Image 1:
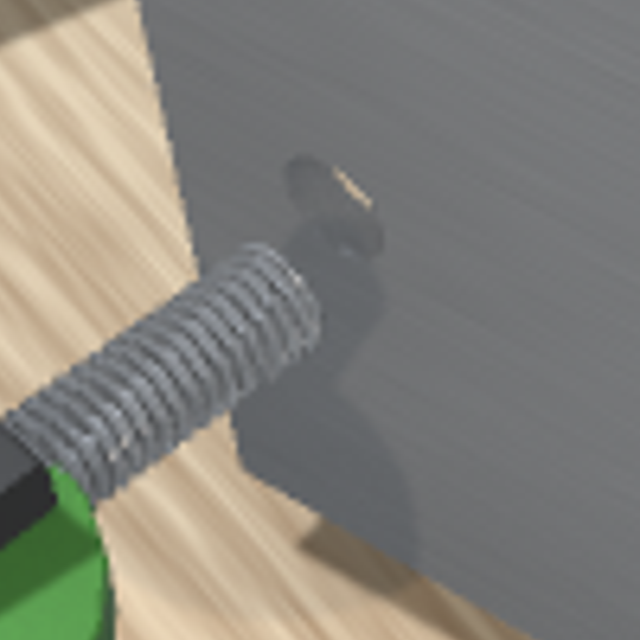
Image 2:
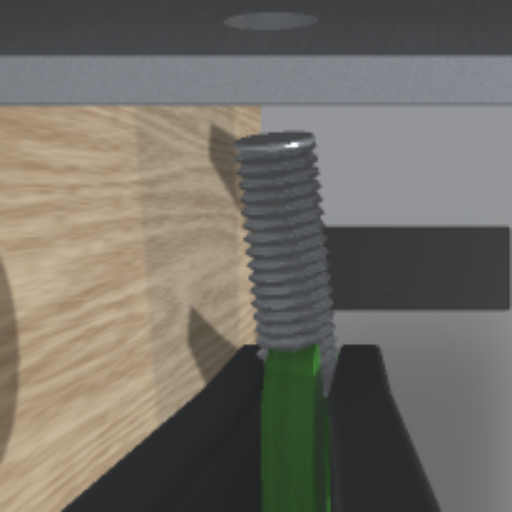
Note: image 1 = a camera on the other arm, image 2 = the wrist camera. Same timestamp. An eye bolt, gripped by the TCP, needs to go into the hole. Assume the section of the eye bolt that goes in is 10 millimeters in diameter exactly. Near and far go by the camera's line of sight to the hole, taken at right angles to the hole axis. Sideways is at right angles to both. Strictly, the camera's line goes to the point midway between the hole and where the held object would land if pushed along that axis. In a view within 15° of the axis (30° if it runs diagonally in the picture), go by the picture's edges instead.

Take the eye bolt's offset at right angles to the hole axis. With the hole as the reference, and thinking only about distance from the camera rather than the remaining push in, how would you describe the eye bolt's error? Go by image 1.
Closer to the camera than the target
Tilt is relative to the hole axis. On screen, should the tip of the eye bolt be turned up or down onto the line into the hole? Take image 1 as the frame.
up
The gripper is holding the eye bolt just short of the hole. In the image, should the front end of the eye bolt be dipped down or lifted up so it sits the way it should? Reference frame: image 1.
up
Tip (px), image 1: (283, 294)
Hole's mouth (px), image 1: (333, 208)
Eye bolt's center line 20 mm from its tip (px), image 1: (86, 435)
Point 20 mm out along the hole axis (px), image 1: (166, 369)
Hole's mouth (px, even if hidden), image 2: (273, 65)
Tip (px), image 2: (274, 137)
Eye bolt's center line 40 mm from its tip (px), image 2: (309, 455)
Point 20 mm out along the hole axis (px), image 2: (282, 234)
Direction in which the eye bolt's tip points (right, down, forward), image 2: [-0.07, -0.95, -0.30]
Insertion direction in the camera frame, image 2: [0.00, -0.91, -0.41]
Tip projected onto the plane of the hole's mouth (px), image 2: (270, 61)
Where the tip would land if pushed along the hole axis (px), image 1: (355, 223)
